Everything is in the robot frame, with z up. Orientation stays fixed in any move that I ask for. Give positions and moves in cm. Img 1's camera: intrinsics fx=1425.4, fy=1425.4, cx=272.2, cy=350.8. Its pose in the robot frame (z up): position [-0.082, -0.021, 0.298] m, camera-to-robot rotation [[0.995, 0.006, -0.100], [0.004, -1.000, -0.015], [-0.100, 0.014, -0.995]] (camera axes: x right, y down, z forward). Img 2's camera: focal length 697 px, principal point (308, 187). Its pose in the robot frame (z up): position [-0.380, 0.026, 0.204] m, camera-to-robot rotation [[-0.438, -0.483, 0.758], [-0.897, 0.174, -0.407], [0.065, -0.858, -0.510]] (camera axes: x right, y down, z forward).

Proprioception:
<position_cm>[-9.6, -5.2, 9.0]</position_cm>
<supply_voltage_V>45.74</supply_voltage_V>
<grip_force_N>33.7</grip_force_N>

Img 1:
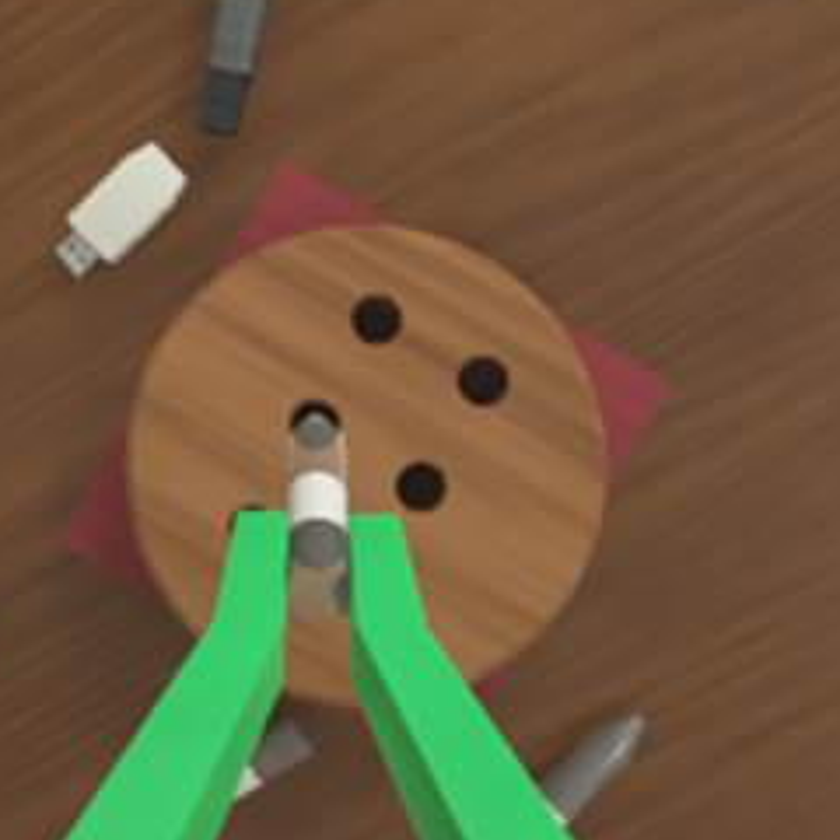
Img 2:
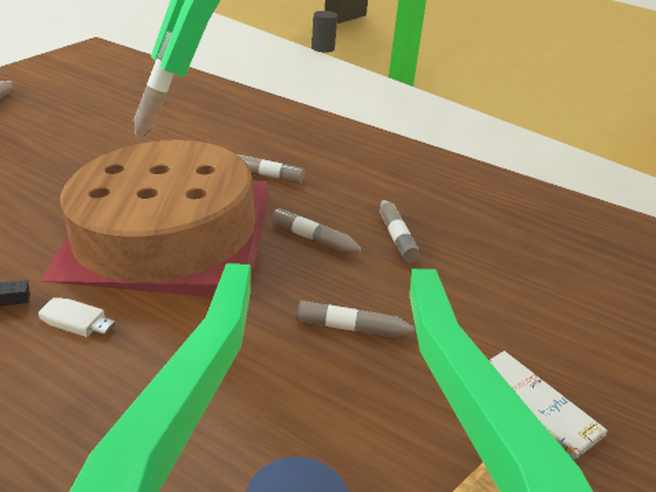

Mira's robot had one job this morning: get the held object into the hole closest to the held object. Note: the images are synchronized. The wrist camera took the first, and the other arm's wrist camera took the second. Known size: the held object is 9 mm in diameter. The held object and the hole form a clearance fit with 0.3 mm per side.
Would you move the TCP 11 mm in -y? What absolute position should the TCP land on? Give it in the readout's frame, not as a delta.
[-9.6, -6.3, 9.0]
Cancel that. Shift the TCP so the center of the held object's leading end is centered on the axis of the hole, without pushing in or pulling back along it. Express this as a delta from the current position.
[-0.1, 0.0, 0.0]
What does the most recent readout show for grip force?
33.7 N
